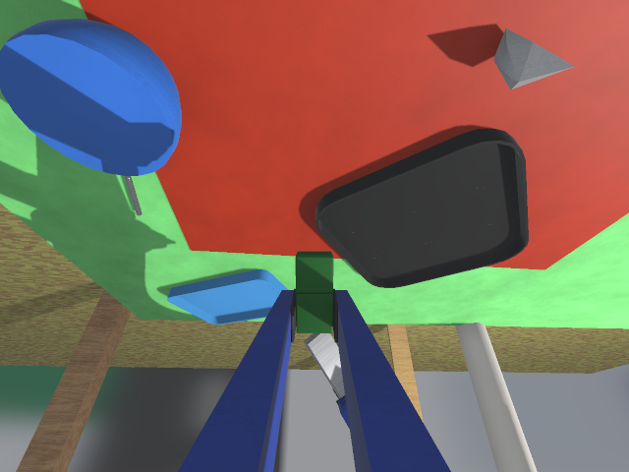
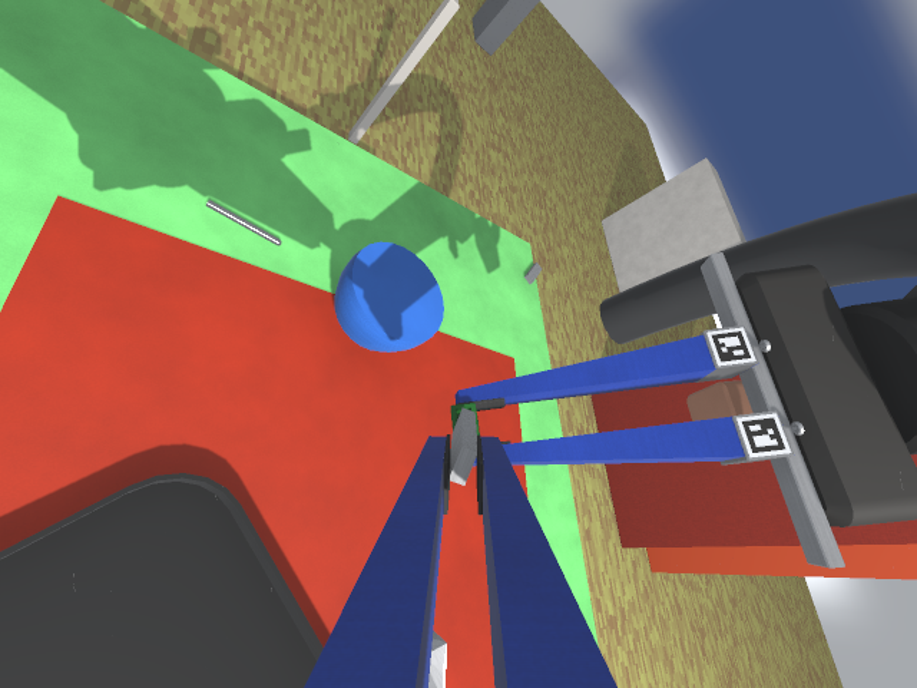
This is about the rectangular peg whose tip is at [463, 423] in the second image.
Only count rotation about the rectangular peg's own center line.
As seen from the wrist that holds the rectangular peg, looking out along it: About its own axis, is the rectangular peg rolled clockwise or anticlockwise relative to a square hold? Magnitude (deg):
20° clockwise

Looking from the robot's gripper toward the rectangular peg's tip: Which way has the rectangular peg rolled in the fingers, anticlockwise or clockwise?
Clockwise
